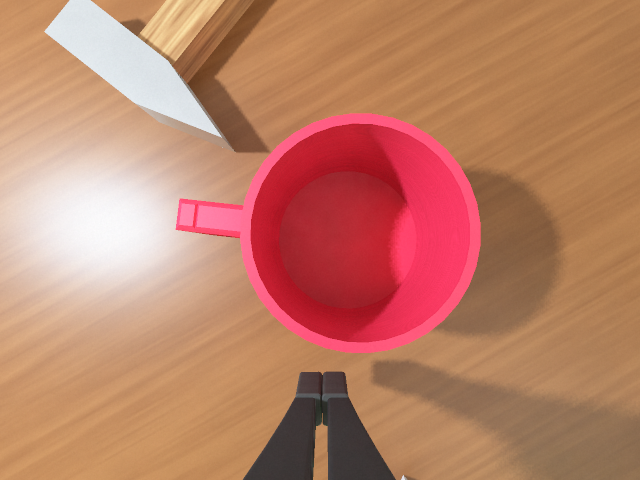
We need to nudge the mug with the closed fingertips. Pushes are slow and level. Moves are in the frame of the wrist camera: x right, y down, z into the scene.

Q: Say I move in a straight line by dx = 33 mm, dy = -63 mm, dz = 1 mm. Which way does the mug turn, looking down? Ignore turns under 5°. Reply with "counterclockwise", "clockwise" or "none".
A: counterclockwise
